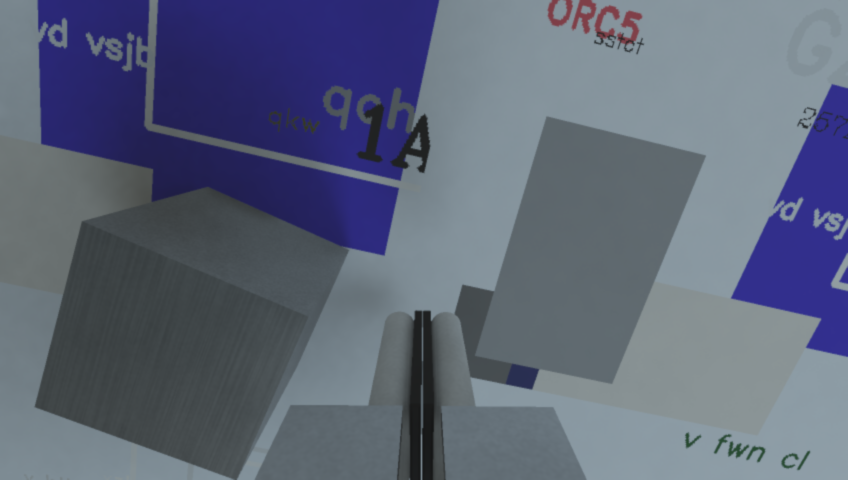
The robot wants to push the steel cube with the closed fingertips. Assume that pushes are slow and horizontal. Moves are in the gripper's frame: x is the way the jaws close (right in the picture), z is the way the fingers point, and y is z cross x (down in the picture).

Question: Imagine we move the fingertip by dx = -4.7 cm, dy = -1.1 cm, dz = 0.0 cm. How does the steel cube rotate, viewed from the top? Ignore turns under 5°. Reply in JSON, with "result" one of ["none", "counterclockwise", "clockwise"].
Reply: {"result": "counterclockwise"}
